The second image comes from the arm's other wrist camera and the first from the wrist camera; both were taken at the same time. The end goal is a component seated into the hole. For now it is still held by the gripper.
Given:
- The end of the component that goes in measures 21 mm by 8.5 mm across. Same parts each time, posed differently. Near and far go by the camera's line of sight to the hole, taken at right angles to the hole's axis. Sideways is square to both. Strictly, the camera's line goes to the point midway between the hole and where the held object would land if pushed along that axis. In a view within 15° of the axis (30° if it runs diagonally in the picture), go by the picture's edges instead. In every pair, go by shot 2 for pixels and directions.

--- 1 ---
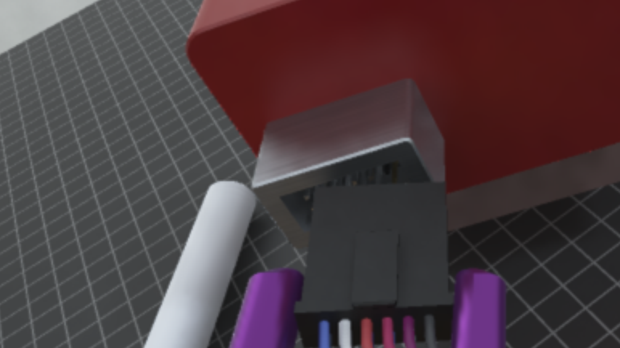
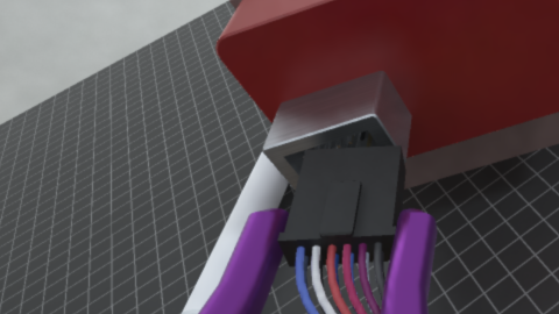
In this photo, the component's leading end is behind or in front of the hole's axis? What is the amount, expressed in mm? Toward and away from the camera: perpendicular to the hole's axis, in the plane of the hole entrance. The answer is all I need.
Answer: 4 mm in front

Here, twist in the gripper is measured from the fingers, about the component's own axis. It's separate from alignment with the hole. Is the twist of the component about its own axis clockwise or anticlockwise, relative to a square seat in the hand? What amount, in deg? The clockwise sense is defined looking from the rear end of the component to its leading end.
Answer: 0°

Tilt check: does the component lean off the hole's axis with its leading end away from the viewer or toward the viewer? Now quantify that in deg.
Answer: 4° toward

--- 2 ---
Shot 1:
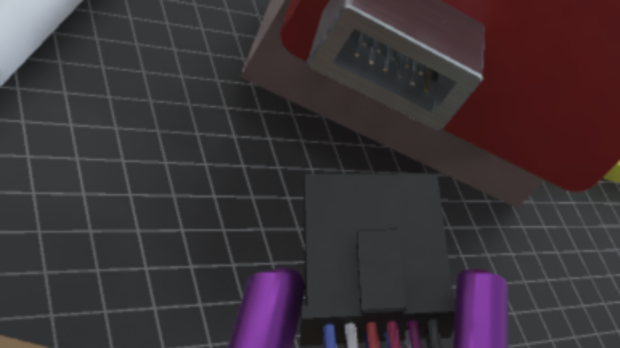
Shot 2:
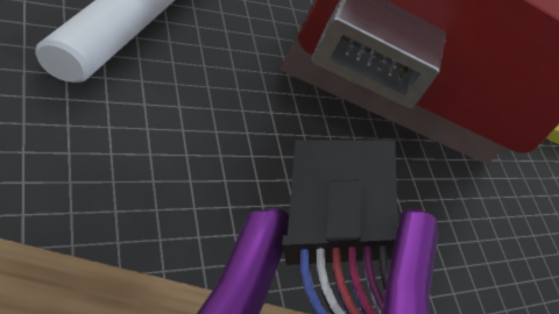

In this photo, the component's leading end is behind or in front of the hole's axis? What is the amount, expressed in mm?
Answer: 2 mm behind

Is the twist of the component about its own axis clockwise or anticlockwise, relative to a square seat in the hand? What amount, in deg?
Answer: 12° clockwise

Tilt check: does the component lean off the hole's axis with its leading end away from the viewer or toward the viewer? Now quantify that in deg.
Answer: 7° toward

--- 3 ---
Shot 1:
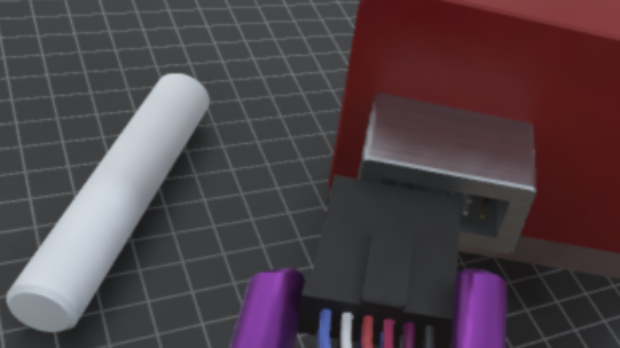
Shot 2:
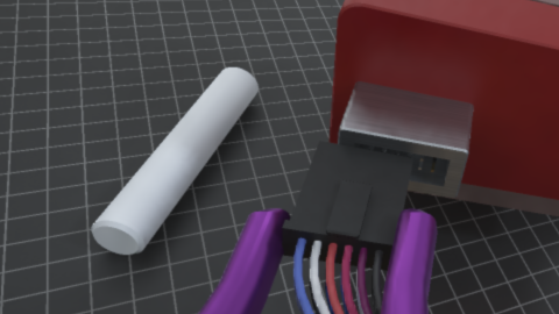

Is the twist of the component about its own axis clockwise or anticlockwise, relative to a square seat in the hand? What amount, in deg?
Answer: 15° clockwise

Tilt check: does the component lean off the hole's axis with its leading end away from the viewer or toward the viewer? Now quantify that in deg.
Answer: 1° toward

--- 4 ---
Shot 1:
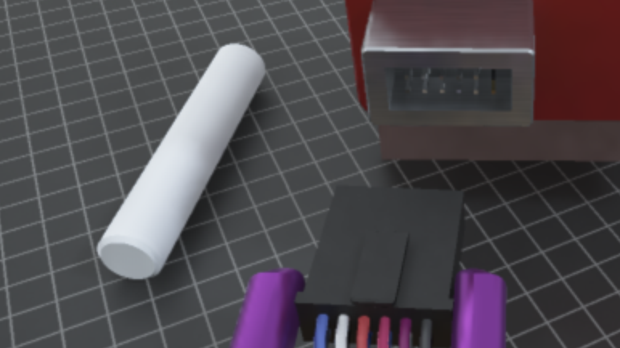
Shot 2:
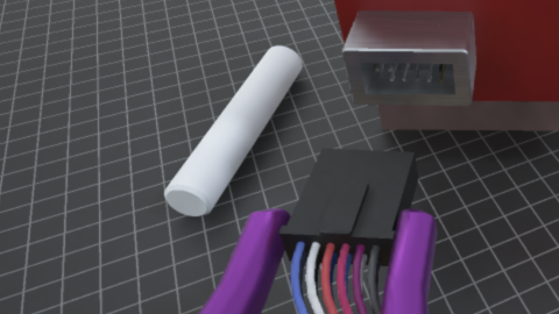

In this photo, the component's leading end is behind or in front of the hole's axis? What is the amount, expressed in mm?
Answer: 14 mm behind

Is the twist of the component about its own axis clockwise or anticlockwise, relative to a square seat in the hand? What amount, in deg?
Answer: 0°

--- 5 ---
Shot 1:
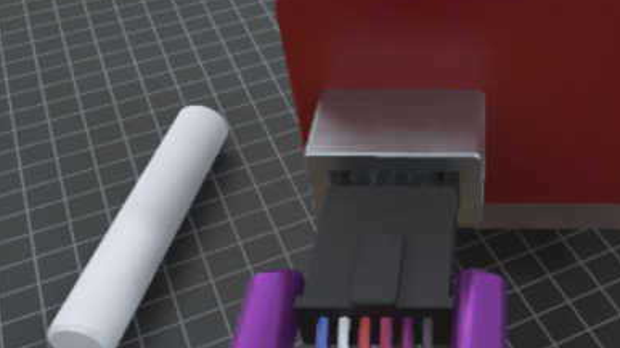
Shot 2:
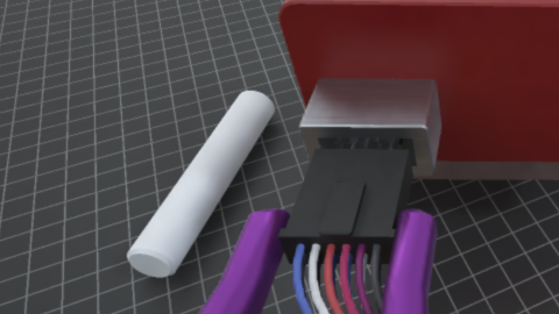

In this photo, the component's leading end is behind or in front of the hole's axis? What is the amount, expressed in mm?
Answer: 0 mm

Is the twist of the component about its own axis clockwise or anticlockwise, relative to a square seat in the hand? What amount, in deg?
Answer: 0°

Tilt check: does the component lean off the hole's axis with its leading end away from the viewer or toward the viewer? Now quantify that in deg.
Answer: 0°

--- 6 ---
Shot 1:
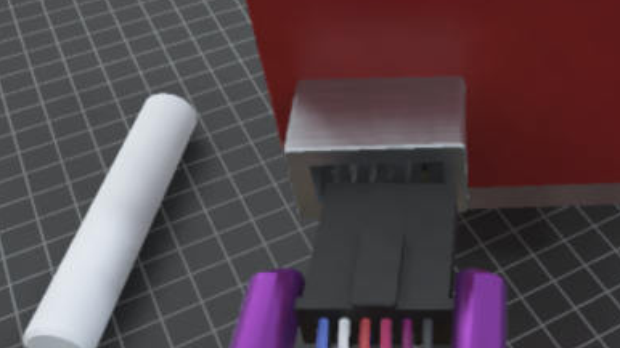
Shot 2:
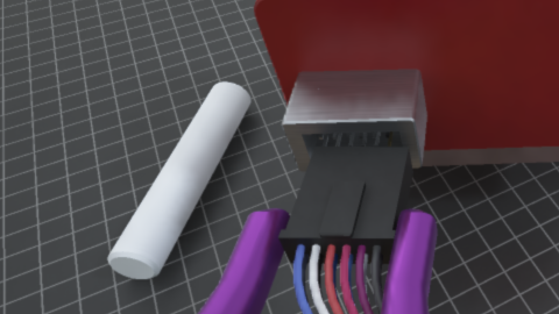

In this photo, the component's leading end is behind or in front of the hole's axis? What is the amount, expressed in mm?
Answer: 1 mm behind

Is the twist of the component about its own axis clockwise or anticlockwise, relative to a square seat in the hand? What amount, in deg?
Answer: 0°
